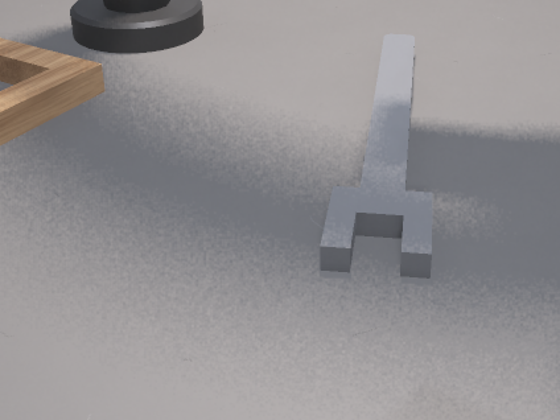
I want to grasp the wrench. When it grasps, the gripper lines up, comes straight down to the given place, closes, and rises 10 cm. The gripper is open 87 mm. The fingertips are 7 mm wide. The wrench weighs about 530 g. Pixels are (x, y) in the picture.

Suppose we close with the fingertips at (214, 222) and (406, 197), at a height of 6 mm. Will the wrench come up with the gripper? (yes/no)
no
